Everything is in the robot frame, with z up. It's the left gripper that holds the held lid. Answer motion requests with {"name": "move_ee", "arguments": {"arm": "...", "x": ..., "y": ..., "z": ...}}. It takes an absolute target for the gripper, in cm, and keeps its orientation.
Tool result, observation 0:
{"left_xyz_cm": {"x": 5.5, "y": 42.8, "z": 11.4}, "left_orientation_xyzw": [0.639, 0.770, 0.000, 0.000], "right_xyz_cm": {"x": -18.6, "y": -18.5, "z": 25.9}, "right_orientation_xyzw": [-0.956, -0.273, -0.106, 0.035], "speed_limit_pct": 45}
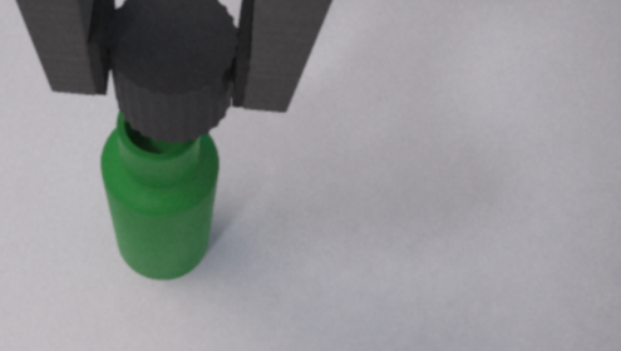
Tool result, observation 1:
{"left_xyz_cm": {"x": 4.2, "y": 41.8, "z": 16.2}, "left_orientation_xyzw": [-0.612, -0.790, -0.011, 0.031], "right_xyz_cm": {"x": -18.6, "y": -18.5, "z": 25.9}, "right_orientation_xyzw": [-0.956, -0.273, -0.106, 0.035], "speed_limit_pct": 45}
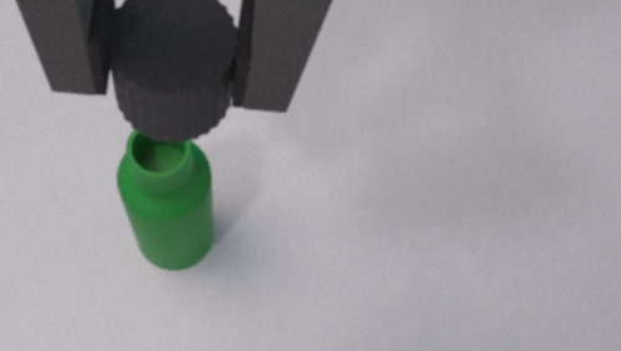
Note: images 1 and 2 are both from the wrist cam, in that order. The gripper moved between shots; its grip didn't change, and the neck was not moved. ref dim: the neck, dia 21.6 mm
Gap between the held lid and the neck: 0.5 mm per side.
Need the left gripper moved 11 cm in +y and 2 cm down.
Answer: {"name": "move_ee", "arguments": {"arm": "left", "x": 4.2, "y": 52.8, "z": 14.2}}
